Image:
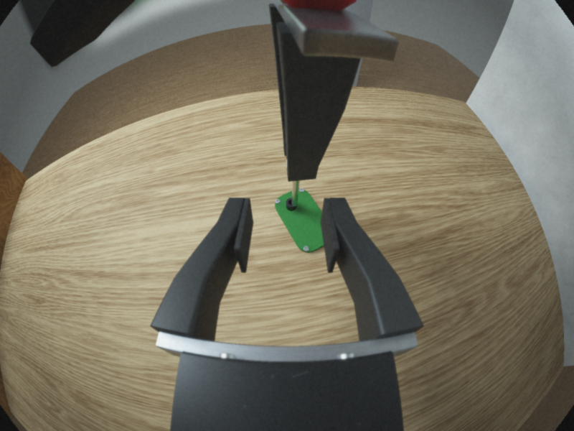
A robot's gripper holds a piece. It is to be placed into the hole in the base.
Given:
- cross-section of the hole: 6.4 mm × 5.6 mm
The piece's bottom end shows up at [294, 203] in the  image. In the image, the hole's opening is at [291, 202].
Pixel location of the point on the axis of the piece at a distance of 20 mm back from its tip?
[295, 193]

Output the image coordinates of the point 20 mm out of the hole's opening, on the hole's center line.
[291, 191]

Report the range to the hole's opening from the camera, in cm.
21.0 cm

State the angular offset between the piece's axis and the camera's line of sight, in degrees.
29

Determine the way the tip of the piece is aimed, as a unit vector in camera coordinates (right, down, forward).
[-0.01, 0.44, 0.90]

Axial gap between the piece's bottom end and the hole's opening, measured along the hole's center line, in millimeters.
0 mm

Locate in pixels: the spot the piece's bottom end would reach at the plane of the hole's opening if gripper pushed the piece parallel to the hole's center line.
[294, 203]

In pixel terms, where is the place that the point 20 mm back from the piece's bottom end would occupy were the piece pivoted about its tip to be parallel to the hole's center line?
[294, 192]

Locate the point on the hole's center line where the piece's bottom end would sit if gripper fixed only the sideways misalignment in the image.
[291, 202]

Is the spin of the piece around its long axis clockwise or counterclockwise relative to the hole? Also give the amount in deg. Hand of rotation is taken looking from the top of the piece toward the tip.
Hard to tell from this view: probably between 48° clockwise and 4° clockwise. A closer look or another angle would help.

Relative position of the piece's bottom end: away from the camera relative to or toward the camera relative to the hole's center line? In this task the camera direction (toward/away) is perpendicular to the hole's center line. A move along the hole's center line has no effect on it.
Toward

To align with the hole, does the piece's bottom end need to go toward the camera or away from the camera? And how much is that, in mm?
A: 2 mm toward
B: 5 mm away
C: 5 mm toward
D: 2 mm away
D

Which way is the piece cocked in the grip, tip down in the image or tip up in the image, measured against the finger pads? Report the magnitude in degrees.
1° up
